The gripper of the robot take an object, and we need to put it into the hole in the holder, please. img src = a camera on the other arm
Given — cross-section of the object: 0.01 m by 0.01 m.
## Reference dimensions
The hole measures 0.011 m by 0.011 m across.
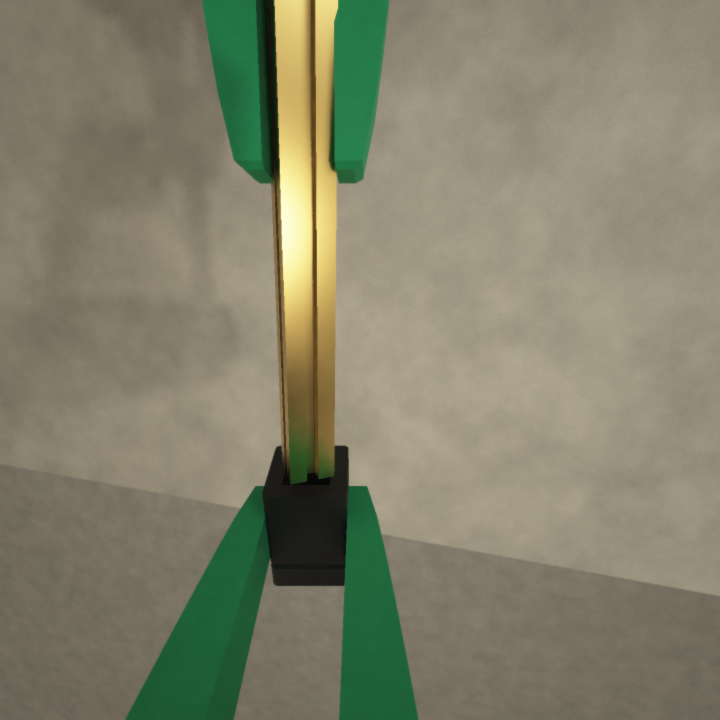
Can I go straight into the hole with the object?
No. Swing the object's tail end 2 degrees left and 5 degrees closer to the camera, pivoting on its tip. Twist it 20 degrees clockwise, as seen from its tail end. Shift the object 2.2 mm farther from the camera. Then guide it straight in.

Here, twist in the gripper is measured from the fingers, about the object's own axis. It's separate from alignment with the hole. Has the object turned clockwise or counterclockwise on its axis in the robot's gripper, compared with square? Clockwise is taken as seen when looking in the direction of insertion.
counterclockwise

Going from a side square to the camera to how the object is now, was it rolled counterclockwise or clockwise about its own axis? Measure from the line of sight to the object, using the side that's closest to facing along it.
counterclockwise
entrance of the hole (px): (308, 469)
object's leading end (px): (307, 468)
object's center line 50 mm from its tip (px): (303, 246)
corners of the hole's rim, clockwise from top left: (289, 454), (332, 454), (329, 484), (281, 484)
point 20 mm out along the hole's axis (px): (303, 396)
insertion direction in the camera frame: [0.00, 0.91, 0.42]
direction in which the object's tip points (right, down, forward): [-0.03, 0.94, 0.33]
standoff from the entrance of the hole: 2.1 mm
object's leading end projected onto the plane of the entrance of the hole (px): (307, 475)
